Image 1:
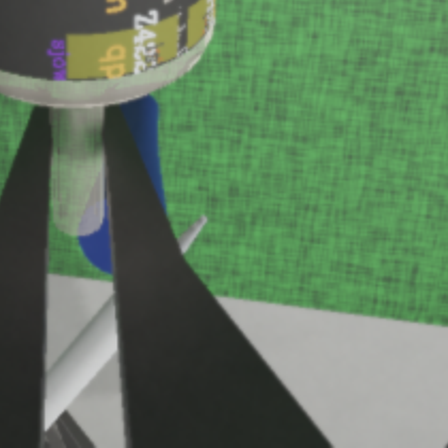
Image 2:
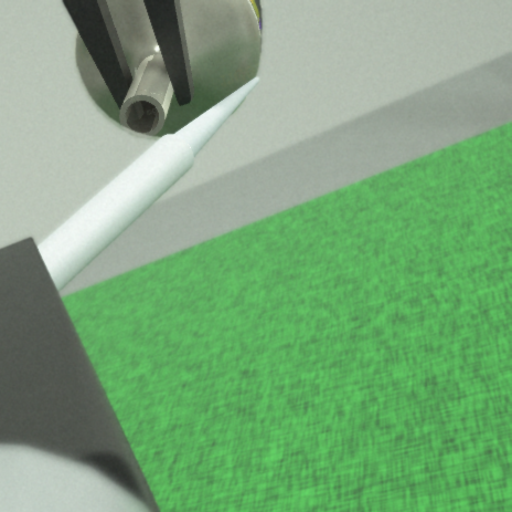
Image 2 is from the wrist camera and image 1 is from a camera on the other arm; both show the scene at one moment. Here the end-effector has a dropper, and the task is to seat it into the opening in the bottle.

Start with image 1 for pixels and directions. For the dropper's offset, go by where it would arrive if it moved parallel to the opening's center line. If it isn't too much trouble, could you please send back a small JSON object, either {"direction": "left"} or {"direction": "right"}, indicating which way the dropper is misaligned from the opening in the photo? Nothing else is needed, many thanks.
{"direction": "right"}
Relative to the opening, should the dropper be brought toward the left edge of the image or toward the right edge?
It should be brought toward the left edge.
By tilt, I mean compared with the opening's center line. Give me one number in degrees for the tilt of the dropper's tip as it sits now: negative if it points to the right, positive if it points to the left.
-31.2°
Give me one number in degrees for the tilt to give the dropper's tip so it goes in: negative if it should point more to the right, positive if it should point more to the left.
+31.2°
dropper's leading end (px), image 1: [204, 217]
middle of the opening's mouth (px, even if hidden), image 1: [78, 217]
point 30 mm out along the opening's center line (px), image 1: [79, 313]
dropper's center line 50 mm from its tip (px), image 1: [92, 348]
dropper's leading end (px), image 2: [257, 79]
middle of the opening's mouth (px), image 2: [142, 116]
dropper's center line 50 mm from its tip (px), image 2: [131, 193]
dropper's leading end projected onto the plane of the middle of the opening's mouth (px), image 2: [257, 78]
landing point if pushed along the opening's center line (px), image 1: [204, 215]
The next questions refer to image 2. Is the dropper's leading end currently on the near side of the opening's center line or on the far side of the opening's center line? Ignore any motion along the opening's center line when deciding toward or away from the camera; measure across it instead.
near side
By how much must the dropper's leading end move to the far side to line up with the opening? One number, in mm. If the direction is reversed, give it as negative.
14.6
